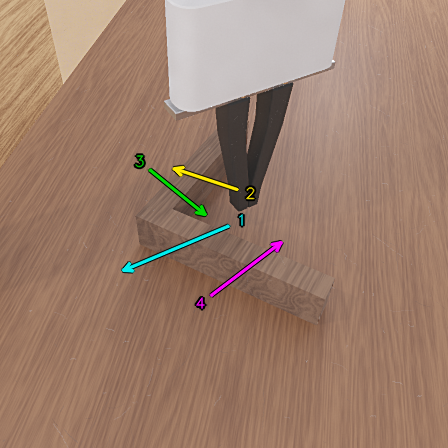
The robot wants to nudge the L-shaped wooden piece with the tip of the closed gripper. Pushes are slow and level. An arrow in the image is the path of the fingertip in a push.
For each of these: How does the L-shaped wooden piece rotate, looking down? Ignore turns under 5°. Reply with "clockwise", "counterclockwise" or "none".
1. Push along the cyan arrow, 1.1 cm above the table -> clockwise
